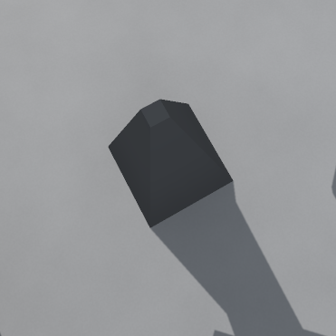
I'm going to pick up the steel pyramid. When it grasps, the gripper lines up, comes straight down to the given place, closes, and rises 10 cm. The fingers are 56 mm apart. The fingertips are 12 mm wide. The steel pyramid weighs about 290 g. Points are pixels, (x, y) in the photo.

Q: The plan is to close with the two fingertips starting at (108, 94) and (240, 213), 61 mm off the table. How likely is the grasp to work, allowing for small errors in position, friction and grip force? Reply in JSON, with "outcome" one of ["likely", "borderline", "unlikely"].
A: {"outcome": "borderline"}
